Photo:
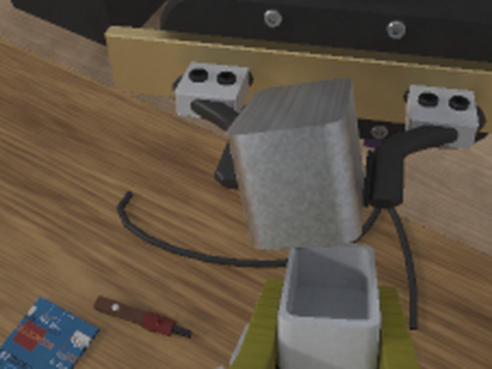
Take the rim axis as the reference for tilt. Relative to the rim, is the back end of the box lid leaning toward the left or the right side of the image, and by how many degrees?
Toward the left side, 10 degrees
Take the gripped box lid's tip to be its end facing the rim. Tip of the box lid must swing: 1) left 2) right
1
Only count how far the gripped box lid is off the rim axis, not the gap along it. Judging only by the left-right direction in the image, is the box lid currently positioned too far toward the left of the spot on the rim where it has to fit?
Yes
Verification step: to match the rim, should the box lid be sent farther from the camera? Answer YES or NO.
NO
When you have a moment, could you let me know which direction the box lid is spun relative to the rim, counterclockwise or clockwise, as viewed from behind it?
Clockwise
